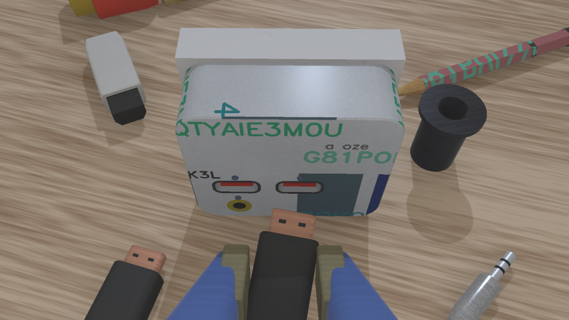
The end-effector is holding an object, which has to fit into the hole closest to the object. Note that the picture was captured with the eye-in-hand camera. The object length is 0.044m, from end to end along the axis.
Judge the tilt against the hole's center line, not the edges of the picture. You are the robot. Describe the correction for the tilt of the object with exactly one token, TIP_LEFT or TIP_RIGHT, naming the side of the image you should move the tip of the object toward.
TIP_LEFT
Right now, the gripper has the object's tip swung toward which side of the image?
Right
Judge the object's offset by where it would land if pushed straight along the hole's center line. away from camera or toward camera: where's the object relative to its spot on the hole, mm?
toward camera, 5.0 mm
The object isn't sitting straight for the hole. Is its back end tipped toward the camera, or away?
Away
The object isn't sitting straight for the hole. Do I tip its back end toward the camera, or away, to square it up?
Toward
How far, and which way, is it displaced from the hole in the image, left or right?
1.6 mm left
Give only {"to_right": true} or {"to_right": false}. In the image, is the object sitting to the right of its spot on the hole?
{"to_right": false}
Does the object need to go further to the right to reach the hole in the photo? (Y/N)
Y
